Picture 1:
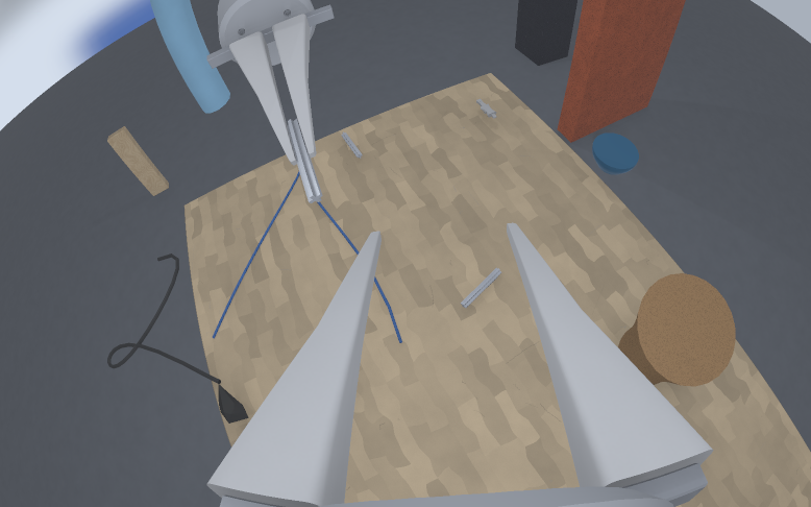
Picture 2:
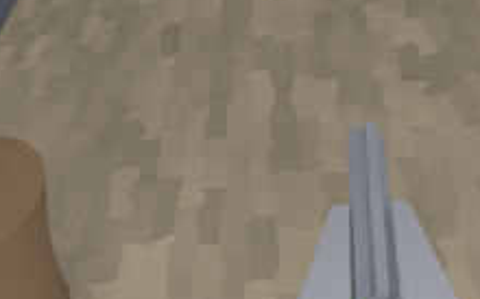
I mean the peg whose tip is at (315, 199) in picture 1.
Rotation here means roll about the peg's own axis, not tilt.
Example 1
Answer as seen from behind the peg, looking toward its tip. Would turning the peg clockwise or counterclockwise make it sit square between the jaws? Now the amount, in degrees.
19 degrees counterclockwise
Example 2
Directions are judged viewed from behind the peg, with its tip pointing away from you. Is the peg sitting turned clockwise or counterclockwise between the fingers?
clockwise
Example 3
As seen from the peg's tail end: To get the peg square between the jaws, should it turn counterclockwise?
yes
